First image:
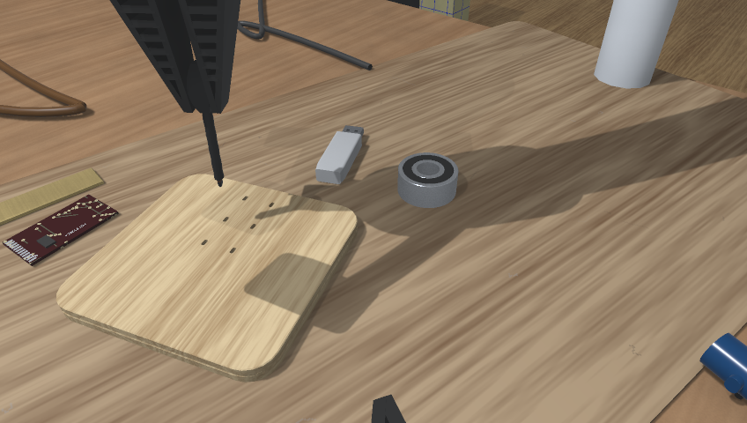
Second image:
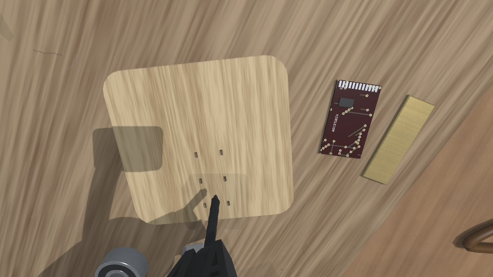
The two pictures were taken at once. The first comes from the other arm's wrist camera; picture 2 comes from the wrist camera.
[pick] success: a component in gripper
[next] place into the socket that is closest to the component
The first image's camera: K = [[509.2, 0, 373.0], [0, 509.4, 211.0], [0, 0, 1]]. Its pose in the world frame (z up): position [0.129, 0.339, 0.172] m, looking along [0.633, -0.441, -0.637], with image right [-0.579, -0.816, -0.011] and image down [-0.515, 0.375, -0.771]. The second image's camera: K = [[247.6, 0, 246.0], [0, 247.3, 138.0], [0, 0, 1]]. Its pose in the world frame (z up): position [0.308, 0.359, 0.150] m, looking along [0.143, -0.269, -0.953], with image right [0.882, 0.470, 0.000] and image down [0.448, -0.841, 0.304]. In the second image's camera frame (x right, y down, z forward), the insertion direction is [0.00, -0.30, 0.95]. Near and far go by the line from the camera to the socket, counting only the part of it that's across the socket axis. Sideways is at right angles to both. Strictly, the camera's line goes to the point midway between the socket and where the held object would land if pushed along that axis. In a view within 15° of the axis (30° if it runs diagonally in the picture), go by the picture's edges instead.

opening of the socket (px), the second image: (224, 178)

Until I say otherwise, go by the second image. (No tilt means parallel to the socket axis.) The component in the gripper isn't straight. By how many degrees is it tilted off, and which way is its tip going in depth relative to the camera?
5°, tip toward the camera

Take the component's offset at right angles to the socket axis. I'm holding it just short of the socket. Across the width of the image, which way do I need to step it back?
To the right.

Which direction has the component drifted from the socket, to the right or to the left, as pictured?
It has drifted to the left.
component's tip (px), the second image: (216, 196)

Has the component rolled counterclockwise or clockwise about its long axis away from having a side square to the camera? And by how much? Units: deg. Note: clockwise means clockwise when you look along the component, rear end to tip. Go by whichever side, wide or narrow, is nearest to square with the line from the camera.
Hard to tell from this view: probably between 2° counterclockwise and 49° counterclockwise. I'd look again from closer, or from another side.
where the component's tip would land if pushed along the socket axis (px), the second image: (220, 178)
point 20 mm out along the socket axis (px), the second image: (221, 195)
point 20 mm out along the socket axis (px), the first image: (217, 187)
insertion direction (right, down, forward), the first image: [0.01, 0.77, 0.64]
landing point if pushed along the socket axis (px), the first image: (229, 221)
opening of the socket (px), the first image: (225, 219)
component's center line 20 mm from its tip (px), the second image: (212, 221)
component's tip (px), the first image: (220, 185)
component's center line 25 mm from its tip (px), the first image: (211, 137)

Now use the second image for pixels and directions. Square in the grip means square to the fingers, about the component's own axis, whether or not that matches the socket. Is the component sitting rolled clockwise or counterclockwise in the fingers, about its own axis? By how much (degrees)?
Hard to tell from this view: probably between 28° clockwise and 14° counterclockwise. I'd look again from closer, or from another side.

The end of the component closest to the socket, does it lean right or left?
It leans left.

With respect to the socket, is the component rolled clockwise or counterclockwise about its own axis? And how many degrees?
Hard to tell from this view: probably between 13° clockwise and 29° counterclockwise. A closer look or another angle would help.

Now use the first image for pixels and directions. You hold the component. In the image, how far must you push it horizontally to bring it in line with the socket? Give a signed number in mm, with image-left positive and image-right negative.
+2 mm

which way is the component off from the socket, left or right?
right
